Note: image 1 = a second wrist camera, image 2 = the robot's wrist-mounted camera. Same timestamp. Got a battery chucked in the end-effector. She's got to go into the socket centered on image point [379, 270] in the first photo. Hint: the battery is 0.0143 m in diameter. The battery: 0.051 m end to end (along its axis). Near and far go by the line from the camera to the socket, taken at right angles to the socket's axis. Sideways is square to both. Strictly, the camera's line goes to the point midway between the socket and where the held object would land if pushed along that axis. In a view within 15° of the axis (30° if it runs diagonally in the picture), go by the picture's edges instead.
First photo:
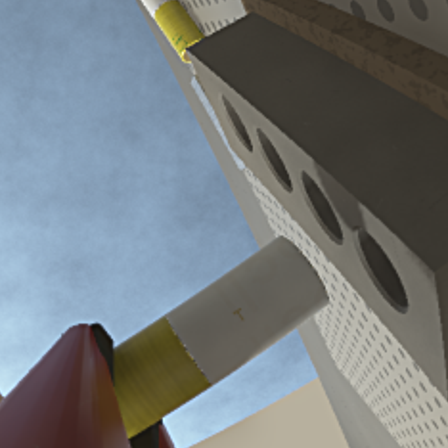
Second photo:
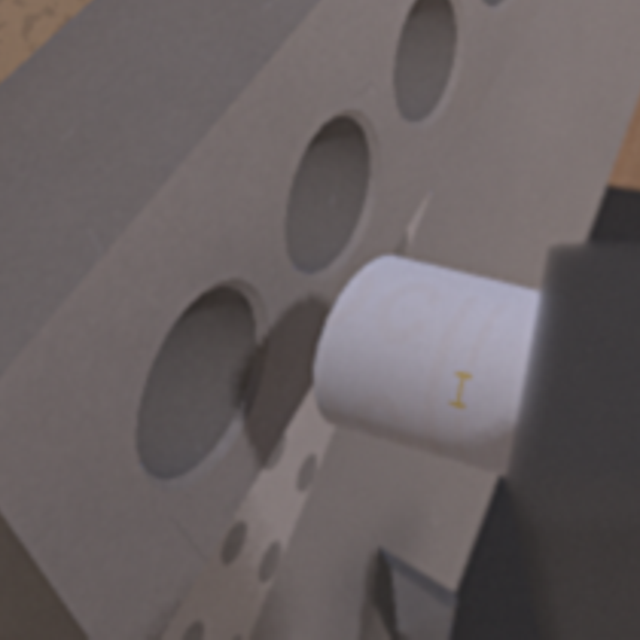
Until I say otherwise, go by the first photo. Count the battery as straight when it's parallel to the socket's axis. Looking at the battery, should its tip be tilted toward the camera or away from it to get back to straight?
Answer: toward
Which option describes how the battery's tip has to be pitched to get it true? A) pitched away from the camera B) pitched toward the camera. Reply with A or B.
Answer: B
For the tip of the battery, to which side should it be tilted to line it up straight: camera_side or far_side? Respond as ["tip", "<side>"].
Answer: ["tip", "camera_side"]
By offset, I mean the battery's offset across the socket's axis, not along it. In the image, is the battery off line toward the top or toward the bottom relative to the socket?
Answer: Toward the top
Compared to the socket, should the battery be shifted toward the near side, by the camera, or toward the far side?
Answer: Toward the near side, 4 mm.
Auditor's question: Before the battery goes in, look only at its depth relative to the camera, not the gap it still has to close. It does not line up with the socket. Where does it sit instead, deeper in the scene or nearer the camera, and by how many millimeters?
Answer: Deeper in the scene, 4 mm
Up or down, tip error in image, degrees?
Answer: Up 5.5°
